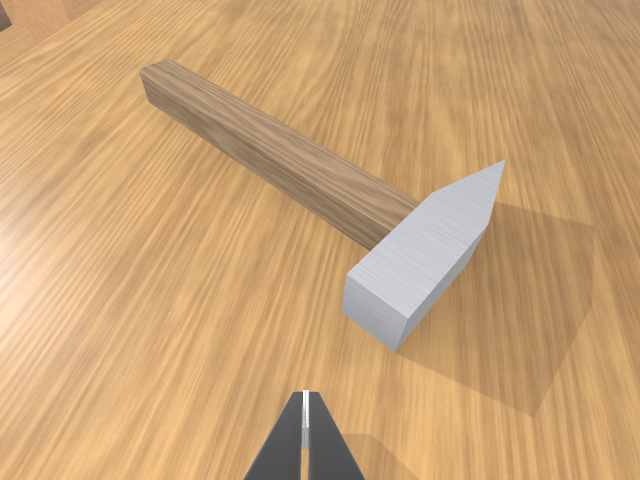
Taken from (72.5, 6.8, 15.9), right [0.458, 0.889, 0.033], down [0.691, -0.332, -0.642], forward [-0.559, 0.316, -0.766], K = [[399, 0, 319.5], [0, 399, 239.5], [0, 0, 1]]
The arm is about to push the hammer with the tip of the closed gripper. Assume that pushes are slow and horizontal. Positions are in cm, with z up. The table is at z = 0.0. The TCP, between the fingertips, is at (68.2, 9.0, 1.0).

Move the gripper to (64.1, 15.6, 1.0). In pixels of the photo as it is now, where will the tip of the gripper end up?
(394, 256)

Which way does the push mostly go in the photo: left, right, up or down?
up

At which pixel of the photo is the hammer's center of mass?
(406, 235)

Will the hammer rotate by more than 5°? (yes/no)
no

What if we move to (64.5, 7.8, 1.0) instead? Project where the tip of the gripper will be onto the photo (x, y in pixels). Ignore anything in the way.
(241, 330)

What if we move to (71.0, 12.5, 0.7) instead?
(428, 429)
